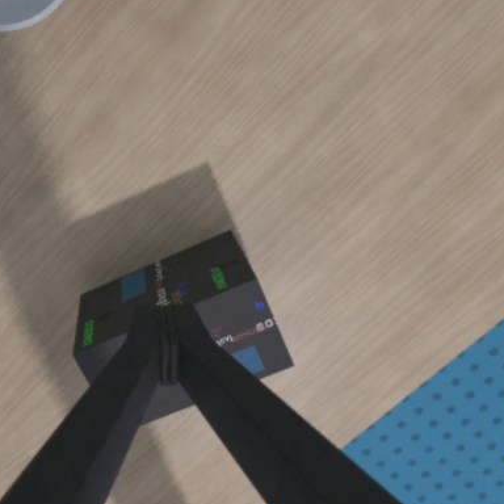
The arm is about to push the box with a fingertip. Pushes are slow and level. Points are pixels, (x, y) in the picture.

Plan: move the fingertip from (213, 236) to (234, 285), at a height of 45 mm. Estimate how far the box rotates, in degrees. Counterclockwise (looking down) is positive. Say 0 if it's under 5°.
-18

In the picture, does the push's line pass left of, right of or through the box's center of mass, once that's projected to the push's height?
Right of it

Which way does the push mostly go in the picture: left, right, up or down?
down
